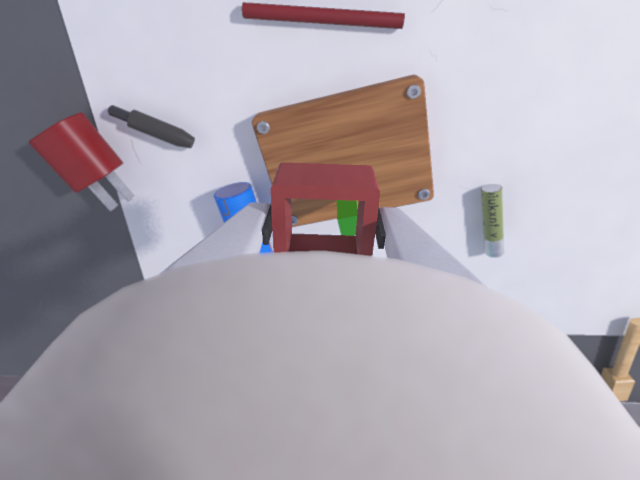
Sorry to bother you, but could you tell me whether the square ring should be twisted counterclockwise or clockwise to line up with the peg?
Counterclockwise

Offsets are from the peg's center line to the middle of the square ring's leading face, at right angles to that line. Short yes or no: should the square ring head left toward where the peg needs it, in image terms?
No

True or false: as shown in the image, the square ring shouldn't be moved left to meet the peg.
True

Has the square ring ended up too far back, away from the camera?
No

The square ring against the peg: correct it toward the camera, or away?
away

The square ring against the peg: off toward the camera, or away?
toward the camera
